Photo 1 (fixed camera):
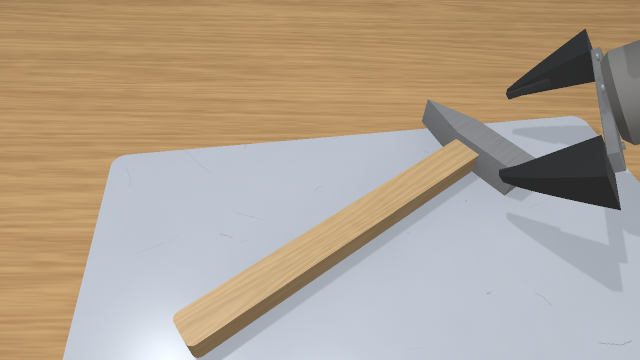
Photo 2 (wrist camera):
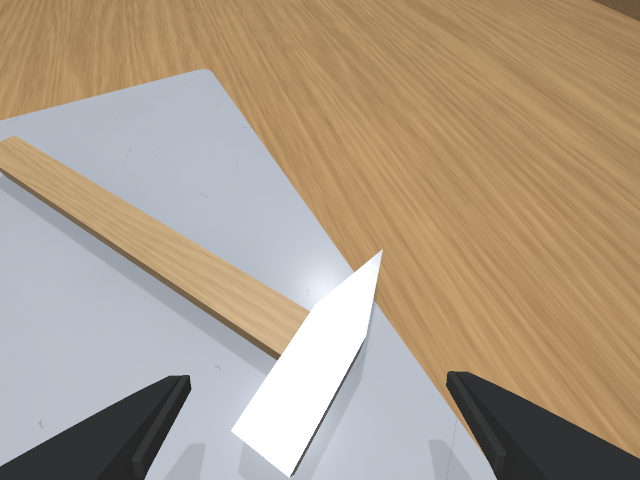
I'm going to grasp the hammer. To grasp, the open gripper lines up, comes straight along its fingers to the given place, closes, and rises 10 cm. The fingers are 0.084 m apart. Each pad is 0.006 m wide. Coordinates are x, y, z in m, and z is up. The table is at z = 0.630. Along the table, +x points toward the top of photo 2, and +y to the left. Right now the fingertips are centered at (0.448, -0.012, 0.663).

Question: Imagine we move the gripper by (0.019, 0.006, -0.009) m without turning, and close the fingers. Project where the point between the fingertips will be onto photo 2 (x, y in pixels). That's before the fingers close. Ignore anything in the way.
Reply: (302, 331)

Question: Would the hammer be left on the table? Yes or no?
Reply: Yes
